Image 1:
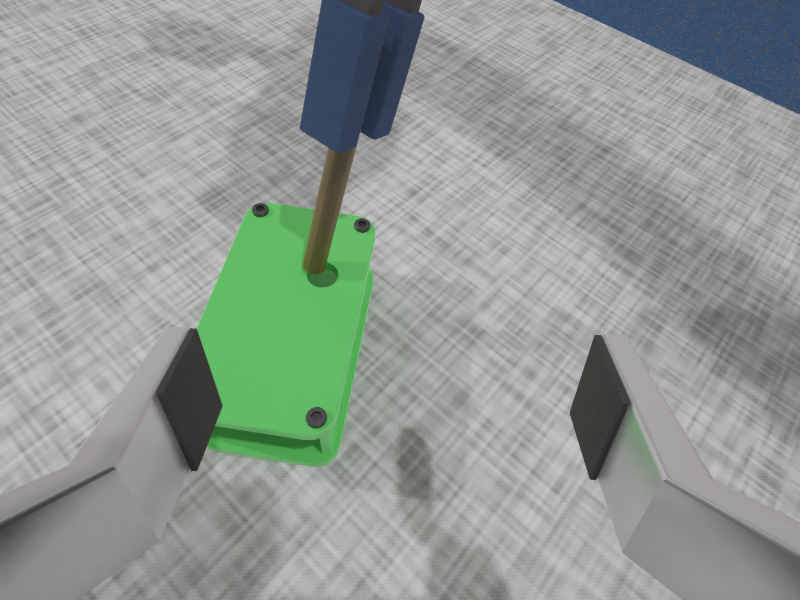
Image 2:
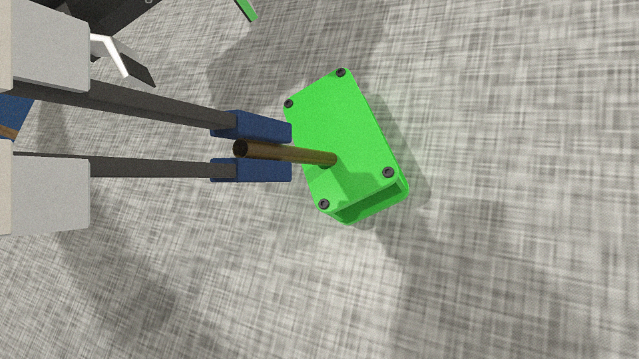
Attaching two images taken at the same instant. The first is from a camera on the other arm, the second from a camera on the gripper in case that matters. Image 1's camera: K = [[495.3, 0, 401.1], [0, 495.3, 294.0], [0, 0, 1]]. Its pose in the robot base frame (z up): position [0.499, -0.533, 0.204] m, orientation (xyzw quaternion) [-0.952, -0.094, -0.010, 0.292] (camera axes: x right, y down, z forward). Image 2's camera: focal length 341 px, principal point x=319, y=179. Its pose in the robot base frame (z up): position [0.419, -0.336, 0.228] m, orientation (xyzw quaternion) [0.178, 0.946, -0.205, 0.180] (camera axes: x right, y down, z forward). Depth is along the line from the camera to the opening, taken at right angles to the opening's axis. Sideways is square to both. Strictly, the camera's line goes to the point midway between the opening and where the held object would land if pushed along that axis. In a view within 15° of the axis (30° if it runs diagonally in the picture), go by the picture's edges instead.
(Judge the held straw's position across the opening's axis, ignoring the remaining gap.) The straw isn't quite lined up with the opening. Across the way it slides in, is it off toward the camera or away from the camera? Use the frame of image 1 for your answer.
away

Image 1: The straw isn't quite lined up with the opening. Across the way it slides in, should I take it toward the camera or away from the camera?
toward

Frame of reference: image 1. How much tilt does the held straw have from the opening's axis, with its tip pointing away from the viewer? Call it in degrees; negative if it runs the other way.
-12

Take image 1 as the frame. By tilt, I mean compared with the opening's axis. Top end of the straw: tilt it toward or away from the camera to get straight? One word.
toward

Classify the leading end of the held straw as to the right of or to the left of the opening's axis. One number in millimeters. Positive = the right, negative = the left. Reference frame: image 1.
-3

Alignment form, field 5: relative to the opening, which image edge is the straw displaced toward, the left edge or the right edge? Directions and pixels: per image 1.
Left edge

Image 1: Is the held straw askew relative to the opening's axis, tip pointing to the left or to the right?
left

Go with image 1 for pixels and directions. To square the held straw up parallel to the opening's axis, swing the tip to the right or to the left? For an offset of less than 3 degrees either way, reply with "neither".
right
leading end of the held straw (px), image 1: x=313, y=266
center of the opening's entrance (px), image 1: x=322, y=274
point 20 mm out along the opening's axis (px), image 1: x=319, y=238
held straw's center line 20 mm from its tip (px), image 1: x=324, y=221
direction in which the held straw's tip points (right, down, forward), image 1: [-0.29, 0.71, 0.64]
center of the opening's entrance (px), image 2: x=325, y=160
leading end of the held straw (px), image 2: x=331, y=159
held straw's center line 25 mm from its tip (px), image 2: x=309, y=156
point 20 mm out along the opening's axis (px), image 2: x=310, y=146
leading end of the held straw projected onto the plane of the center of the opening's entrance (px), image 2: x=332, y=160
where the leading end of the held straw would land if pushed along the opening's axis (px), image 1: x=314, y=269

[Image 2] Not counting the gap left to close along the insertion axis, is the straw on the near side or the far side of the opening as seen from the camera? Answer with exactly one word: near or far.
near

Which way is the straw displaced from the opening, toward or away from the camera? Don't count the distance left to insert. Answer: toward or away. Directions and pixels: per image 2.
toward
